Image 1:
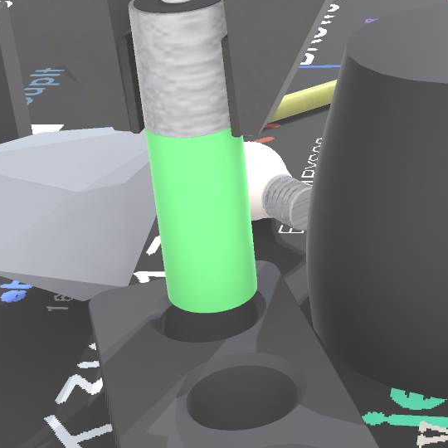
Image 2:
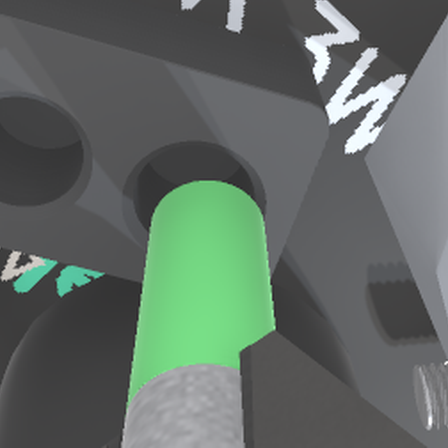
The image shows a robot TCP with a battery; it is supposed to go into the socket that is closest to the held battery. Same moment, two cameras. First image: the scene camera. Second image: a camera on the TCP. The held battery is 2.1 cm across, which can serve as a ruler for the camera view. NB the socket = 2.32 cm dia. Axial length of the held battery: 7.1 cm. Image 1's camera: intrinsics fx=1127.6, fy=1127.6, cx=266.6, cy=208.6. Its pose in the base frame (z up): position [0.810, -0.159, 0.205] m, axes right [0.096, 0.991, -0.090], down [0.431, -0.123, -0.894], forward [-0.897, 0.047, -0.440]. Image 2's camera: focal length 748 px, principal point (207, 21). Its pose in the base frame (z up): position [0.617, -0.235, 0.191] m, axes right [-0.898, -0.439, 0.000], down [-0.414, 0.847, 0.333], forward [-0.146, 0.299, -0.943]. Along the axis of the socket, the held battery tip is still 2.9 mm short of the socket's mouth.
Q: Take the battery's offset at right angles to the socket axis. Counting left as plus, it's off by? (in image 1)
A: -2 mm

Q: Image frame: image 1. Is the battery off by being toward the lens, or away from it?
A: Away from the lens, 4 mm.

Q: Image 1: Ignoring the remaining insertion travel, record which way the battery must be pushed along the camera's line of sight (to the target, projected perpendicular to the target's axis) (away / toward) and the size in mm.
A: Toward, 4 mm

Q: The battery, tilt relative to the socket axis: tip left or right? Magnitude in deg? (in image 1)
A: Left, 1 degree
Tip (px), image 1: (212, 290)
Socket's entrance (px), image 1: (208, 310)
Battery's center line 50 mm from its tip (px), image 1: (189, 89)
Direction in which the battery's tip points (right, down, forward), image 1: [0.08, 0.89, 0.44]
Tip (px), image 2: (207, 228)
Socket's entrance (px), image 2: (193, 205)
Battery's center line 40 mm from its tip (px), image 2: (205, 405)
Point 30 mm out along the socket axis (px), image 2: (190, 317)
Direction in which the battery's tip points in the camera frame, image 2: [0.01, -0.34, 0.94]
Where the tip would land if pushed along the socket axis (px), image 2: (207, 219)
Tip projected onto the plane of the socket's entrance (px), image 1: (214, 301)
